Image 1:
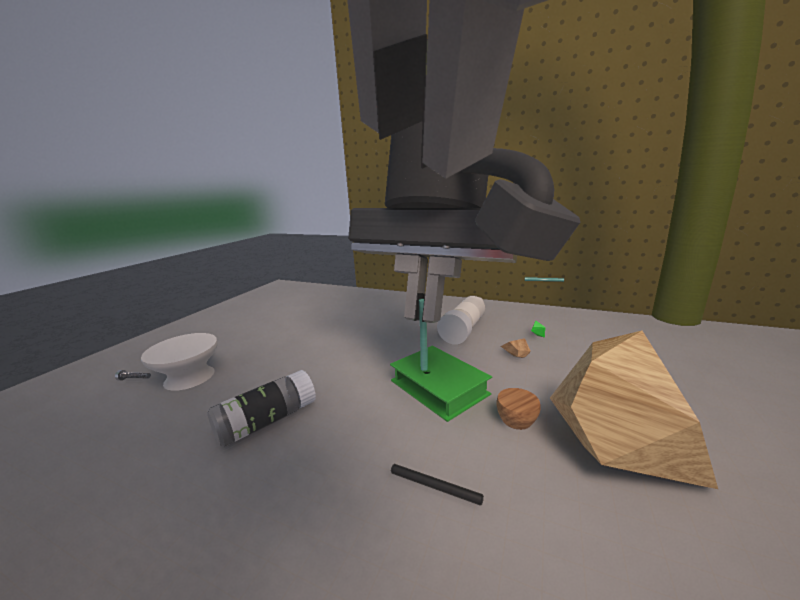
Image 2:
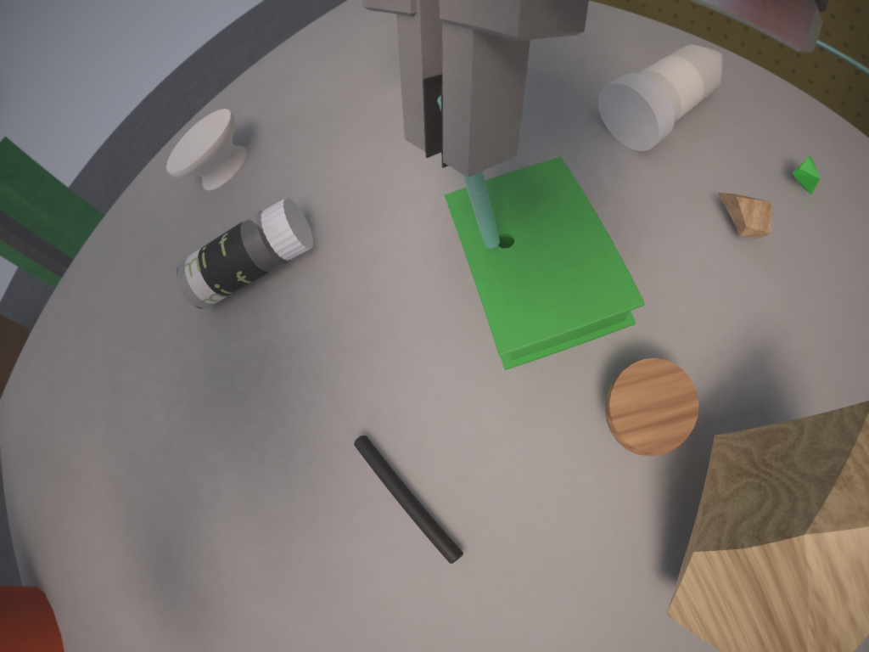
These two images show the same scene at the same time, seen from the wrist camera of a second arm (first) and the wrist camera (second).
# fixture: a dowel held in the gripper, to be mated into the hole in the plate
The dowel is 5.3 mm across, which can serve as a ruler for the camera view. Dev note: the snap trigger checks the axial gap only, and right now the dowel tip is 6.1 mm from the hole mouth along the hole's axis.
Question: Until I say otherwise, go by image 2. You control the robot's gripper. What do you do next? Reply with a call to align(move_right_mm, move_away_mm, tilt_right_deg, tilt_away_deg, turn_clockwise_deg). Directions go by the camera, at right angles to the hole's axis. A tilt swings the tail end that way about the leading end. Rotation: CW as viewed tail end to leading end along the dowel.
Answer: align(4.5, 3.2, 0, 0, 0)
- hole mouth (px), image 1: (426, 371)
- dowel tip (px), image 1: (424, 368)
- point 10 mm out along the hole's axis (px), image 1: (426, 361)
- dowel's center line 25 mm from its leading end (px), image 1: (423, 340)
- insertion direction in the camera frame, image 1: [0.04, 0.94, 0.35]
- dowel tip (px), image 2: (491, 241)
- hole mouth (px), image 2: (505, 241)
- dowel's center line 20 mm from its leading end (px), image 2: (481, 203)
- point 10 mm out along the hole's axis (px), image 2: (501, 223)
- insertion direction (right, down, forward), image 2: [0.27, 0.37, 0.89]
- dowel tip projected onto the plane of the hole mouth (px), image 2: (494, 251)
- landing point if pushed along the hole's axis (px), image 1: (424, 375)
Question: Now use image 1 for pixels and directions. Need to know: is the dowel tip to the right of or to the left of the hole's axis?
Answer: left
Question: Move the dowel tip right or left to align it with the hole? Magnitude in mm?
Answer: 2.0 mm right
